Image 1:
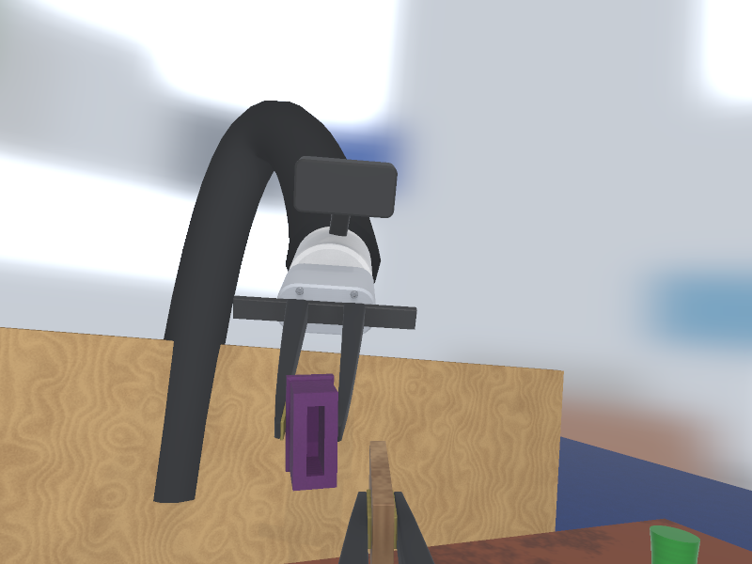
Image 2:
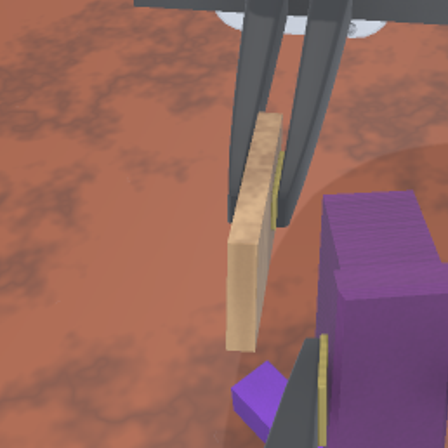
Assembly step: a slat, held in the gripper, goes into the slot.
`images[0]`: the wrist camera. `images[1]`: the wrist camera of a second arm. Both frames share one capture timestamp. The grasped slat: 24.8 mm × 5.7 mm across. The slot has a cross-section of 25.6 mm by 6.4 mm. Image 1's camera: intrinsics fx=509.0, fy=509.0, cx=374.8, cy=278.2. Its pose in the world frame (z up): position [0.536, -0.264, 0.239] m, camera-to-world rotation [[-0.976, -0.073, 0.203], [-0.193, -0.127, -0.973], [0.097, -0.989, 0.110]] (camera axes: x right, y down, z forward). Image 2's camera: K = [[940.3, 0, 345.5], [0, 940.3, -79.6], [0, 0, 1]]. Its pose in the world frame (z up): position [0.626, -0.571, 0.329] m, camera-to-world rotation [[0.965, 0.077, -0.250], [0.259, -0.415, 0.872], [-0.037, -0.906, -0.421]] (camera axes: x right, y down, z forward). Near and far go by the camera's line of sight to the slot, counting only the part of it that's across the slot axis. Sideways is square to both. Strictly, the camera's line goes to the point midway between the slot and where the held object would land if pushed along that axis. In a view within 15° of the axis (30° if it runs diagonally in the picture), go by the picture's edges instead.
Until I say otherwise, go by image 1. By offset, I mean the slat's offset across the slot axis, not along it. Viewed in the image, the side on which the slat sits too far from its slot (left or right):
Right
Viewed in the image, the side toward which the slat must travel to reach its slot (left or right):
Left
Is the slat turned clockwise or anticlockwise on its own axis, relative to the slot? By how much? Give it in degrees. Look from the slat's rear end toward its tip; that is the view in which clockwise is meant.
0°
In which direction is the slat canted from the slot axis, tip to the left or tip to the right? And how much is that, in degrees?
10° right
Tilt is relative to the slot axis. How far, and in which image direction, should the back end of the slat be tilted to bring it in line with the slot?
10° to the right
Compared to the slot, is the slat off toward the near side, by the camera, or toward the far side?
Toward the far side, 18.4 mm.
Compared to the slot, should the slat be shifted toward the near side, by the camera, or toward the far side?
Toward the near side, 18.4 mm.
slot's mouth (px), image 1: (315, 441)
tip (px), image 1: (377, 475)
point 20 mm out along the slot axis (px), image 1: (322, 461)
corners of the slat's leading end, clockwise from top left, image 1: (369, 440), (385, 440), (384, 509), (368, 509)
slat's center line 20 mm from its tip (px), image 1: (379, 500)
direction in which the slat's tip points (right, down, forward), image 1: [-0.03, -0.02, 1.00]
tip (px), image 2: (241, 298)
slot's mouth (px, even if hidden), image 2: (362, 276)
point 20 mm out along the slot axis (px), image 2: (344, 210)
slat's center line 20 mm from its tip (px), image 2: (254, 233)
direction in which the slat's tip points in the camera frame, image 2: [-0.03, 0.30, -0.95]
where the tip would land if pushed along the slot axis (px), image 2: (244, 332)
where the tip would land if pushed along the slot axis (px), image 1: (371, 465)
